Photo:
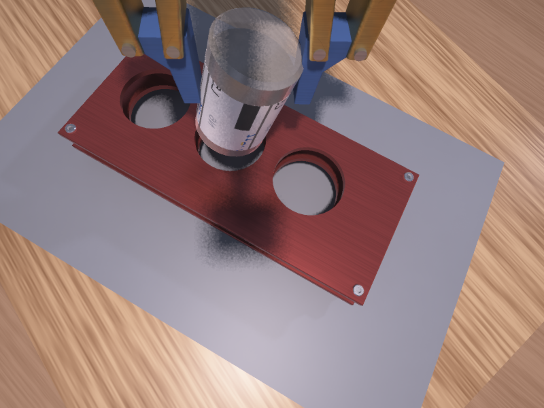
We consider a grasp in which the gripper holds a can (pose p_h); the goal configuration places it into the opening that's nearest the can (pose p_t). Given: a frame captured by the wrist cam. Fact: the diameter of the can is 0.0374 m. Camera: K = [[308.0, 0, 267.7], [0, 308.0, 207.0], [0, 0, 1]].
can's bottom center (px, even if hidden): [230, 126]
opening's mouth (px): [230, 137]
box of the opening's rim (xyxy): [194, 107, 265, 170]
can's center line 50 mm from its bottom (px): [254, 59]
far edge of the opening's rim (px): [227, 107]
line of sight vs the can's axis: 33°
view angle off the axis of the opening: 30°
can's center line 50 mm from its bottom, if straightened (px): [223, 56]
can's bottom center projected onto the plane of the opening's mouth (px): [231, 136]

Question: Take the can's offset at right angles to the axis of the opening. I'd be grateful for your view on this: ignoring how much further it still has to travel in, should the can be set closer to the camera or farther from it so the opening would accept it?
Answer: closer

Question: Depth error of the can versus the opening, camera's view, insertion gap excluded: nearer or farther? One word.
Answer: farther

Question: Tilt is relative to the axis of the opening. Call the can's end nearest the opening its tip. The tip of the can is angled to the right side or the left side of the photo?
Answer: It is angled to the left side.

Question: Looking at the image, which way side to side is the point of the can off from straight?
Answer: Left
